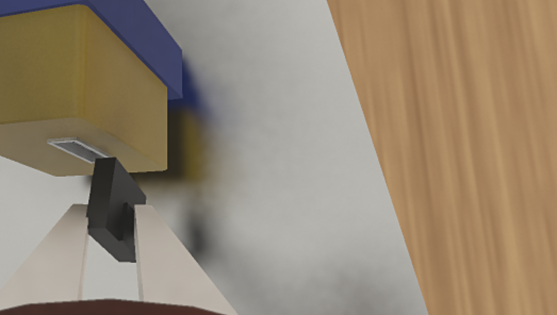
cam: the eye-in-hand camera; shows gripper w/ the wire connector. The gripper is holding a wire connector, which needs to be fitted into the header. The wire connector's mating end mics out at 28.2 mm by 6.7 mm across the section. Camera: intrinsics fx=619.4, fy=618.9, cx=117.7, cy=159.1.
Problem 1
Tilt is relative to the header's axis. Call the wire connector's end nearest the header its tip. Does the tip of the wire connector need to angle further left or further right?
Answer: Further left
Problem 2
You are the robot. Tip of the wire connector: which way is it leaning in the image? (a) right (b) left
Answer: a
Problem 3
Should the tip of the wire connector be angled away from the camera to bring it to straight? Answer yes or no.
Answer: no
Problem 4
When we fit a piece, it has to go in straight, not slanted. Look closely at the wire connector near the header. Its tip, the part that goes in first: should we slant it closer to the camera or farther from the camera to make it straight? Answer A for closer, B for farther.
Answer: A
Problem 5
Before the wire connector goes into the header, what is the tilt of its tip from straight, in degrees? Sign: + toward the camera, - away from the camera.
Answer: -14°
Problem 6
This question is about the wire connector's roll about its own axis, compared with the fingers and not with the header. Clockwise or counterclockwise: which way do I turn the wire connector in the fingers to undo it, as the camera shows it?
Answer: clockwise
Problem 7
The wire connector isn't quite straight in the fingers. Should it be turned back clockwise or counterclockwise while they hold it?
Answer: It should be turned back clockwise, 22 degrees.
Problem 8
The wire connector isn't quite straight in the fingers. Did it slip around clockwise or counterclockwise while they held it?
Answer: It slipped around counterclockwise, 22 degrees.
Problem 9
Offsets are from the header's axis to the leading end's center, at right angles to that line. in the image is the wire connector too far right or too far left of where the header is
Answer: too far right
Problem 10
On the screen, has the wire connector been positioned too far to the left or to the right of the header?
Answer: It has been positioned too far to the right.
